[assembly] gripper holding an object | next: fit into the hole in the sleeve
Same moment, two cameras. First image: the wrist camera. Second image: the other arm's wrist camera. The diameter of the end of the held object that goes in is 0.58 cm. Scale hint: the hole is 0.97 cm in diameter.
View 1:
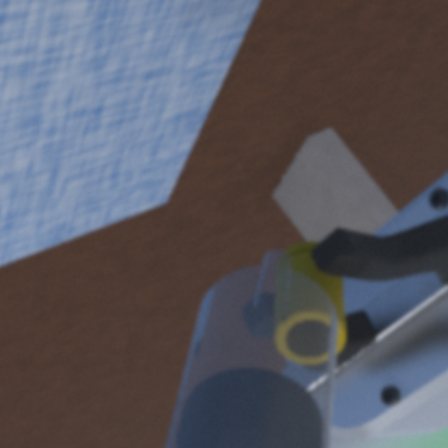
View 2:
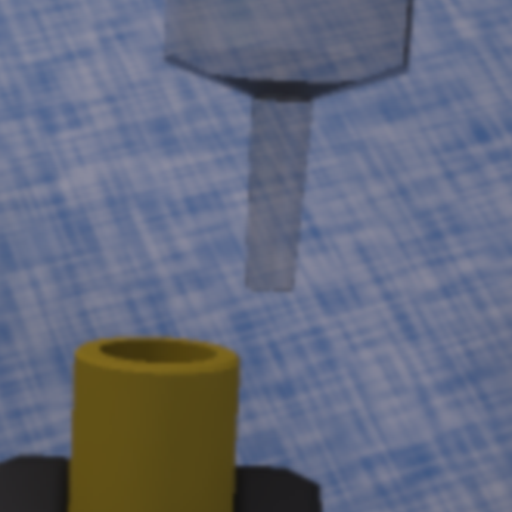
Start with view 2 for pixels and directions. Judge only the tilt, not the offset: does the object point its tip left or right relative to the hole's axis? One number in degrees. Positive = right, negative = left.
-1
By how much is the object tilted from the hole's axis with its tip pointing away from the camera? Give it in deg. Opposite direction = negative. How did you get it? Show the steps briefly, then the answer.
If it were straight, the object would be seen about 82° from end-on
It's seen about 88° from end-on
Its tail end leans 88 - 82 = 6° away from the camera, so its tip points towards the camera
Answer: -6
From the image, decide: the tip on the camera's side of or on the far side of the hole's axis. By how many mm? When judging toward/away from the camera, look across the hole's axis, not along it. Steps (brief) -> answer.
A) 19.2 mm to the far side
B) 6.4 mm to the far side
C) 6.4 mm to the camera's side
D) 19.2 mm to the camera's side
View 2: tip at (269, 289), hole at (157, 351)
View 1: tip at (277, 260), hole at (310, 339)
Let g be the gap along the axis, d the offset away from view 2's camera, and s the offset to the right in view 2
s ≈ 9.4 mm
In view 2 it looks 6.2 mm out along the axis: 0.98 g + 0.19 d - 0.01 s = 6.2
In view 1 it looks -14.1 mm out along the axis: 0.64 g - 0.58 d - 0.5 s = -14.1
Solving: g = 2.7 mm, d = 19.2 mm
Answer: A
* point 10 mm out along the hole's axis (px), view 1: (310, 374)
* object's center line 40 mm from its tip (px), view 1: (255, 400)
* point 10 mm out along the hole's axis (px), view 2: (163, 229)
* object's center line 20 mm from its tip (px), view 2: (284, 75)
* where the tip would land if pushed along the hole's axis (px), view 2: (267, 317)
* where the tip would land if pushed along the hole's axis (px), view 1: (277, 251)
